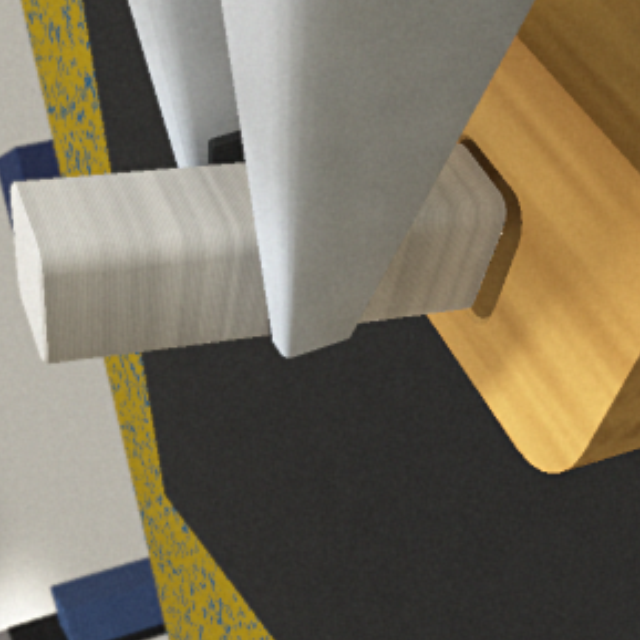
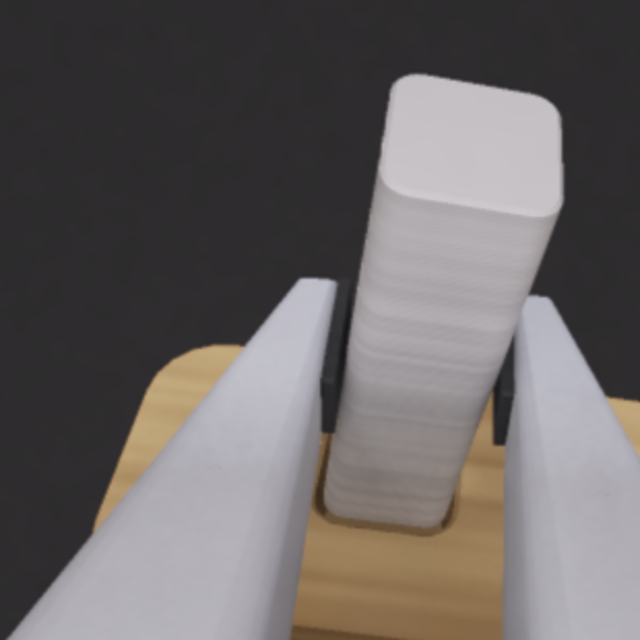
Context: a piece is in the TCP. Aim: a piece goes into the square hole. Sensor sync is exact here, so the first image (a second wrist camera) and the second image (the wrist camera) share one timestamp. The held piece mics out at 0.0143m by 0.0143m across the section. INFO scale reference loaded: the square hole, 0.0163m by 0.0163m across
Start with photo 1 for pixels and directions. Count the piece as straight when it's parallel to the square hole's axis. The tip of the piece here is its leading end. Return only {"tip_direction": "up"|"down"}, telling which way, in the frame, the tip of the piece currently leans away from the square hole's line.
{"tip_direction": "down"}
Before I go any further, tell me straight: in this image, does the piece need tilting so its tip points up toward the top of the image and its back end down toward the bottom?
Yes
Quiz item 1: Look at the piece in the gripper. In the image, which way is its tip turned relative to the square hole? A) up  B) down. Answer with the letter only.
B
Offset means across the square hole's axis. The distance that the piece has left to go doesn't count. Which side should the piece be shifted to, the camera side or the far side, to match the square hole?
The far side, 1 mm.
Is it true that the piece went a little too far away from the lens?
No
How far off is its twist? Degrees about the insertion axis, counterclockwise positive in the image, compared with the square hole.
+3
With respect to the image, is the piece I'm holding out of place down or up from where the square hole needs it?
up
